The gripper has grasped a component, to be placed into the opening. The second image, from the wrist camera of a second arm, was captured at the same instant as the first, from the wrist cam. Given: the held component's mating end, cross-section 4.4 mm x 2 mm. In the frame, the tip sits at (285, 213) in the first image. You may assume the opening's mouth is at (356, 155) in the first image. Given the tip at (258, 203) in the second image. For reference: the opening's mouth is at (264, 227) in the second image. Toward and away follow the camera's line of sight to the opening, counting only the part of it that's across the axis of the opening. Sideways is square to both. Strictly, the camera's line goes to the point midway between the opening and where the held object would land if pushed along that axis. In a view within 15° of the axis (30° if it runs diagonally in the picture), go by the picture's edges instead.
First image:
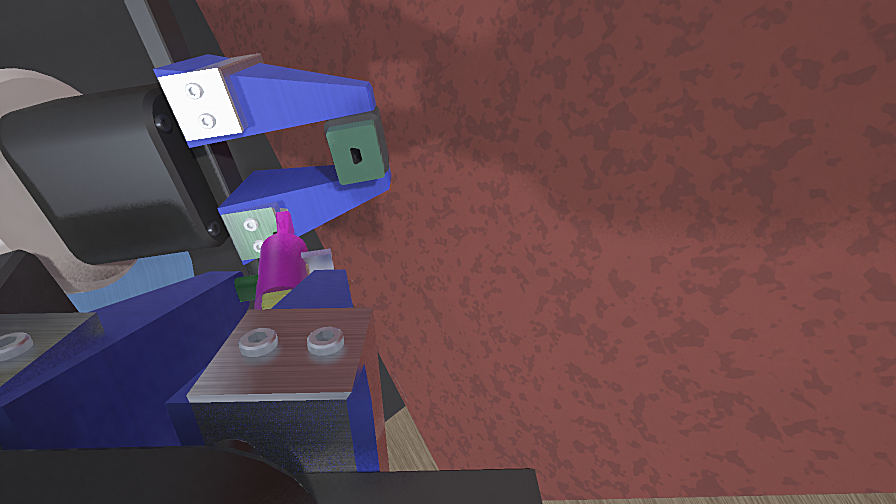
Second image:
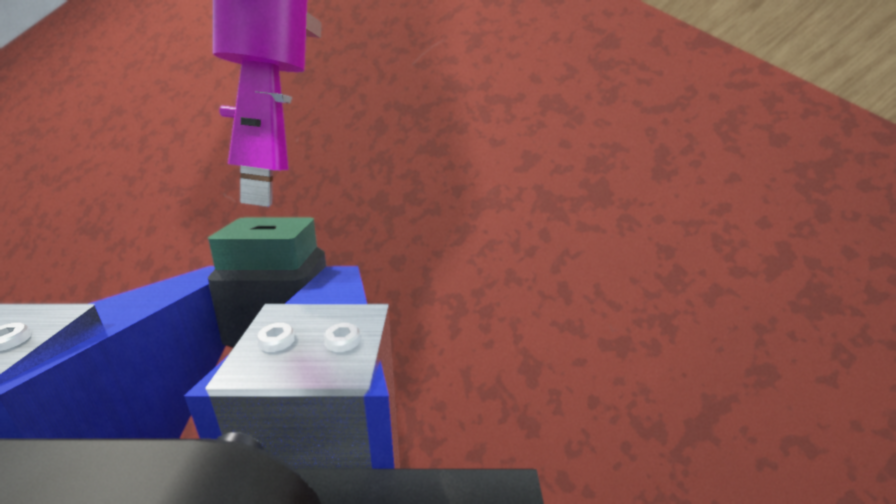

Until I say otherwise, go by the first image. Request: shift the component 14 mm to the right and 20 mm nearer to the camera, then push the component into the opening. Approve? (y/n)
No. Swing the component's rear end 10° to the left, pivoting on its tip. Twist it 8° anticlockwise, as seen from its rear end. Then make that move, and push it straight in.
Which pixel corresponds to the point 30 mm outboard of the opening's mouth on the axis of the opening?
(350, 194)
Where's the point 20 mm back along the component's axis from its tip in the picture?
(284, 254)
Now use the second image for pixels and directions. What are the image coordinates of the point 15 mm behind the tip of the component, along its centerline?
(260, 94)
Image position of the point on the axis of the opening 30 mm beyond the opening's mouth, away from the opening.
(238, 65)
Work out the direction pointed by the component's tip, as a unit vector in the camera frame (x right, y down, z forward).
[-0.12, 0.97, 0.23]
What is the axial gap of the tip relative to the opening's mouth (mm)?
11
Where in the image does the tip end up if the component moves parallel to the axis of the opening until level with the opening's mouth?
(269, 271)
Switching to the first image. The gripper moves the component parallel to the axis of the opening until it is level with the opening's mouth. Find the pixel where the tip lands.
(292, 199)
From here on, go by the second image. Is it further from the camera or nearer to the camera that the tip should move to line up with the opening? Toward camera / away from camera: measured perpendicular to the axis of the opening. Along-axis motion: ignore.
further
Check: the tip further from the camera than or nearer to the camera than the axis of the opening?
nearer
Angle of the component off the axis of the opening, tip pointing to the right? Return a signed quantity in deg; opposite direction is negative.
-9
